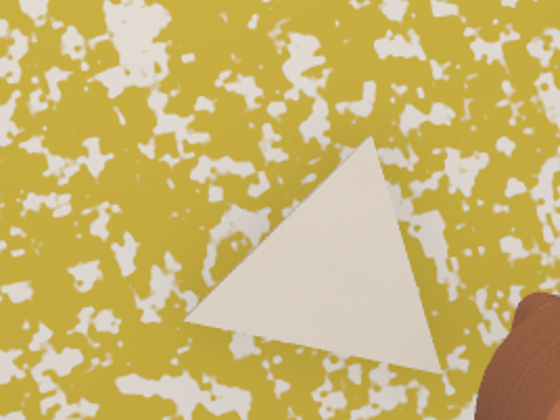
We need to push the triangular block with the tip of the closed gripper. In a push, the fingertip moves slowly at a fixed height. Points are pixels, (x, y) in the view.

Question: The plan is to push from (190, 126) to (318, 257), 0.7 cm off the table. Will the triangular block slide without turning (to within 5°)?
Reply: Yes
